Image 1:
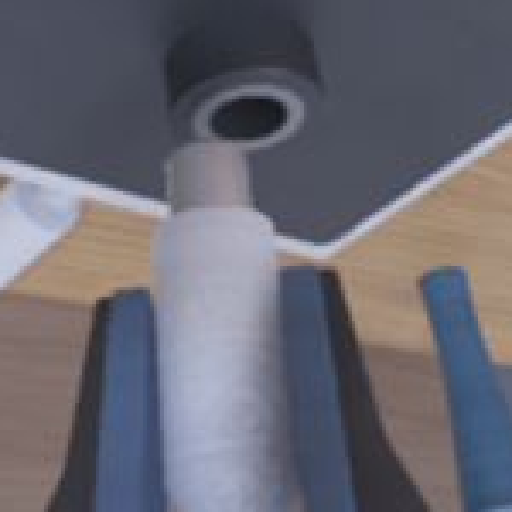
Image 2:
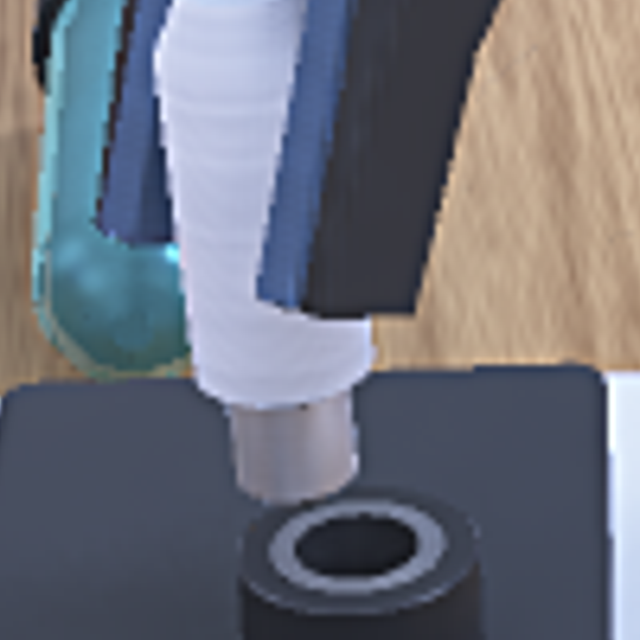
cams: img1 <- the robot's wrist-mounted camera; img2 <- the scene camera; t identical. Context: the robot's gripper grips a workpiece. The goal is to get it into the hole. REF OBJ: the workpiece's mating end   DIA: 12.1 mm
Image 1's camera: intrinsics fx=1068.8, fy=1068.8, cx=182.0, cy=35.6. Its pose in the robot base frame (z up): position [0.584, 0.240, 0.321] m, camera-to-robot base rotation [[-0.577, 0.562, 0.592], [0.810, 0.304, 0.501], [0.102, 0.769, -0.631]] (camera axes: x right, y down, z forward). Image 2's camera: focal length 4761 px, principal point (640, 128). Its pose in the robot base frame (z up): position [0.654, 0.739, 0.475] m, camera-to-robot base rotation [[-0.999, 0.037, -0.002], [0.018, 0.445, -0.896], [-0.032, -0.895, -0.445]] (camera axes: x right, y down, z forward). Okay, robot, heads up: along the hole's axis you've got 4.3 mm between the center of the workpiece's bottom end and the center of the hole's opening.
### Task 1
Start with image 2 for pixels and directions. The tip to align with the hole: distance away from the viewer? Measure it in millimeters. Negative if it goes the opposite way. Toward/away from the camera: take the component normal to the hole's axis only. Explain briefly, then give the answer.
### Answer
Image 2: tip at (299, 486), hole at (357, 546)
Image 1: tip at (204, 152), hole at (248, 118)
Let g be the gap along the axis, d the offset away from image 2's camera, and s the offset to the right in image 2
s ≈ -5.3 mm
In image 2 it looks 6.4 mm out along the axis: 0.85 g + 0.52 d = 6.4
In image 1 it looks 4.0 mm out along the axis: 0.83 g - 0.36 d - 0.43 s = 4.0
Solving: g = 4.3 mm, d = 5.2 mm
Final answer: -5.2
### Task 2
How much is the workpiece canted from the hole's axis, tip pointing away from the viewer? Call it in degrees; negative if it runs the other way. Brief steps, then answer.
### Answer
If it were straight, the workpiece would be seen about 60° from end-on
It's seen about 61° from end-on
Its tail end leans 61 - 60 = 1° away from the viewer, so its tip points toward the viewer
Final answer: -1
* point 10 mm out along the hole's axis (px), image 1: (258, 174)
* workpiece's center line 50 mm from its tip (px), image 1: (236, 499)
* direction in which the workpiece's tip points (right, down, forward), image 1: [-0.07, -0.79, 0.61]
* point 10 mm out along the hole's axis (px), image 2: (351, 459)
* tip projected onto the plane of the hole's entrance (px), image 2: (302, 523)
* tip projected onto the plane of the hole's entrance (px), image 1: (201, 129)
